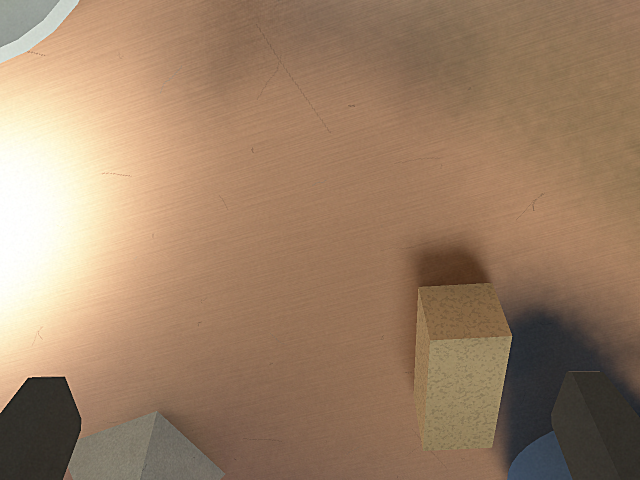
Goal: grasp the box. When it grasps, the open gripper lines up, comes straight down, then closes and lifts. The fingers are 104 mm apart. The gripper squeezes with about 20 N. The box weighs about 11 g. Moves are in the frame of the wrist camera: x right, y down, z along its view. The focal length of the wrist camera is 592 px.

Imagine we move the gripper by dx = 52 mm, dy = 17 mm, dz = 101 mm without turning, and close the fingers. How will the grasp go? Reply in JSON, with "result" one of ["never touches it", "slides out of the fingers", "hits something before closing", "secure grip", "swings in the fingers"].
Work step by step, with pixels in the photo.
Open fingertips: (318, 372) and (587, 369)
Their height above the table: 8 mm
Way in: clear.
The fingers overlap it by 18 mm from their tips.
Width at the pads: 27 mm
Once gripped, the pads press on it head-on.
Weight: about 11 g
Center of mass: (456, 369), 6 mm horizontally from the middle of where it's gripped
The pads can hold that.
Answer: {"result": "secure grip"}

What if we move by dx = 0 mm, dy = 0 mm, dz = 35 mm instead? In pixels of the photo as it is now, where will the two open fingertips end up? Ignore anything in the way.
(127, 363) and (506, 360)

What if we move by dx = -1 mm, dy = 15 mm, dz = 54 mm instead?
(144, 400) and (483, 396)

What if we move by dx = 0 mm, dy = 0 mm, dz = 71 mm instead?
(161, 341) and (473, 338)
